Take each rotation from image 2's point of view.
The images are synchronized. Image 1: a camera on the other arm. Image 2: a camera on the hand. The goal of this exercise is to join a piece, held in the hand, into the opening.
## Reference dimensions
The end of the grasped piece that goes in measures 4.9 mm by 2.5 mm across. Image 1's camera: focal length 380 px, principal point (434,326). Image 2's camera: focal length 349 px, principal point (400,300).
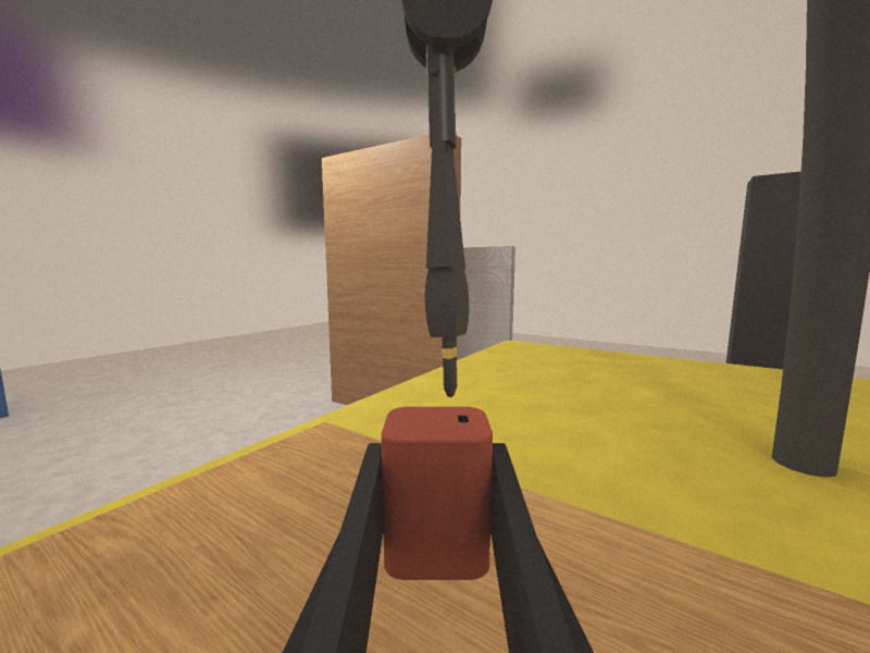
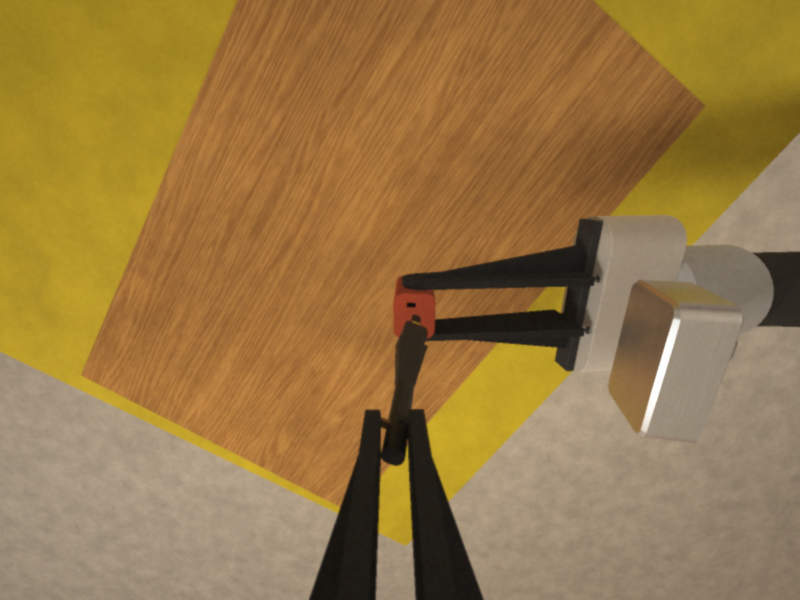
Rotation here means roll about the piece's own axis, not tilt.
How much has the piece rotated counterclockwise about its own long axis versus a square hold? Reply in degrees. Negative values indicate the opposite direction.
-20
